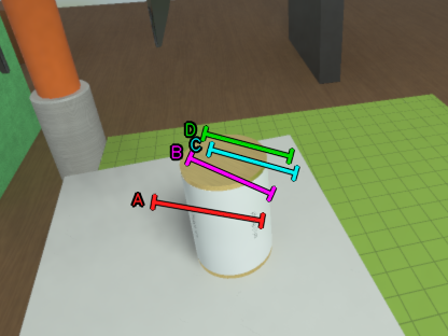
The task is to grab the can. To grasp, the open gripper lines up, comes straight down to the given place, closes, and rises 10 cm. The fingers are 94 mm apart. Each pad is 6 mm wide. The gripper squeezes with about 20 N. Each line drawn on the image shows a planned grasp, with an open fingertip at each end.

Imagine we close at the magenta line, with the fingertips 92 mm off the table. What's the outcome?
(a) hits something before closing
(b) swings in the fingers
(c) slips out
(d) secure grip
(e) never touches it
d
